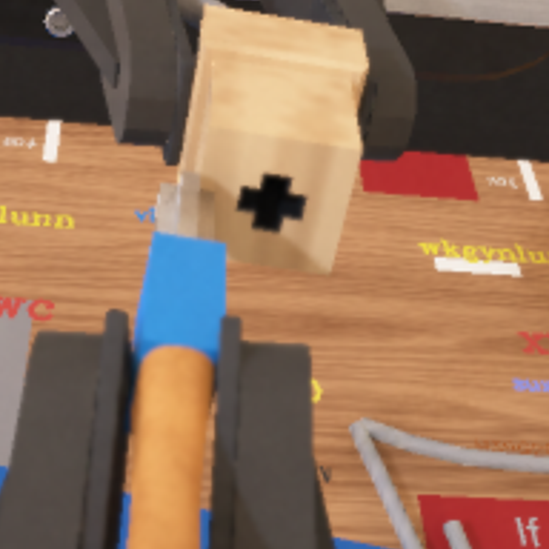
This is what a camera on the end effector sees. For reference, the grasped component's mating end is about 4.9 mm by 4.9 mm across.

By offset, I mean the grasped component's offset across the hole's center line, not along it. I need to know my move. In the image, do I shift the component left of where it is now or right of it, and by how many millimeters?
Right of it, 7.6 mm

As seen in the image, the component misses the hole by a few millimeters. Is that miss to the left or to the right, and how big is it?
To the left, 7.6 mm

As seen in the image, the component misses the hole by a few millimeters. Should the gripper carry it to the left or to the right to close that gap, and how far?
To the right, 7.6 mm

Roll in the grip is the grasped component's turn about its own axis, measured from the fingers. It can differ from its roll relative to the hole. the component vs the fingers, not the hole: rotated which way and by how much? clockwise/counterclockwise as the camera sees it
clockwise, 9°

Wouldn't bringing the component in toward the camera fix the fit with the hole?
No

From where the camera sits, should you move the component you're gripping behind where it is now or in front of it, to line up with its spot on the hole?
Behind

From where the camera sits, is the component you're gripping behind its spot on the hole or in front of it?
In front
